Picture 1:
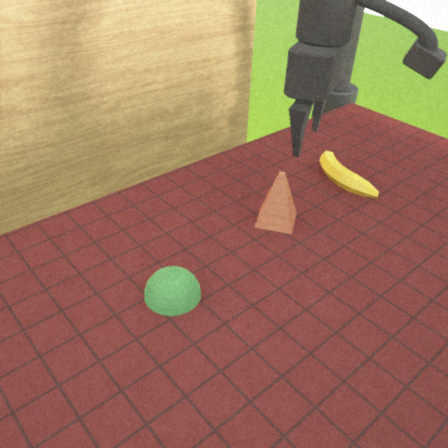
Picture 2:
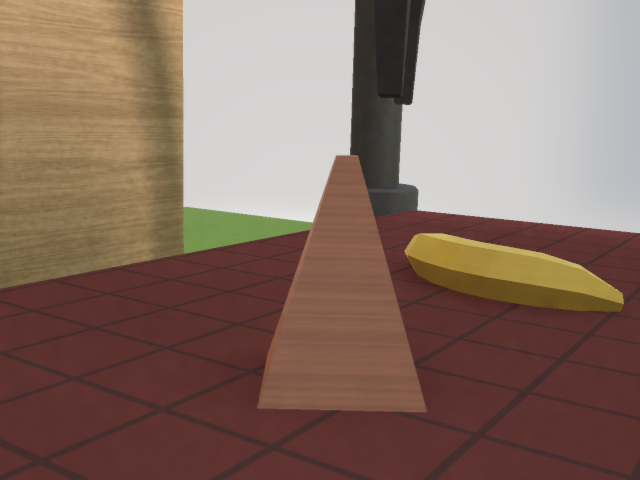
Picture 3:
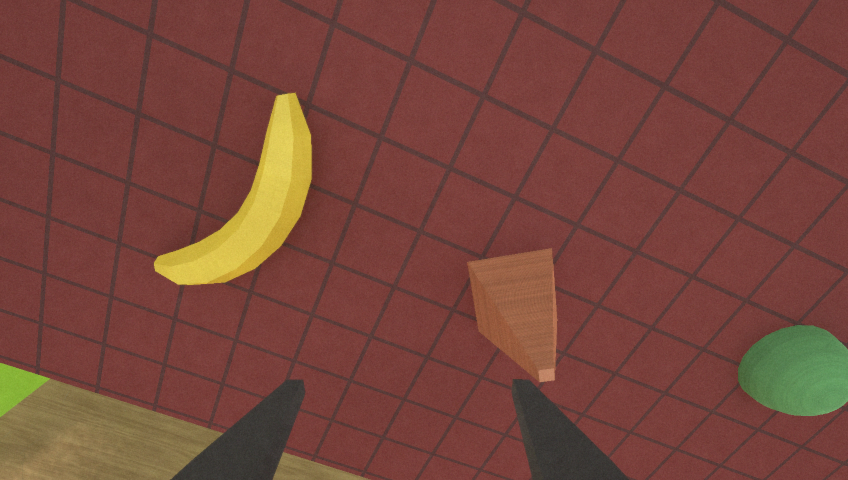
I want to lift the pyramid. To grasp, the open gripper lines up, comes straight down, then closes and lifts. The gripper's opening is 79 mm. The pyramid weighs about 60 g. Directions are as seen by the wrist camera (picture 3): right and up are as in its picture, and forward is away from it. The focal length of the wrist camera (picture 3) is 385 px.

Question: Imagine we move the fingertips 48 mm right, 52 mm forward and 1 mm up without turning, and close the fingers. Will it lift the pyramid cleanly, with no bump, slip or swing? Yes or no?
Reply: Yes
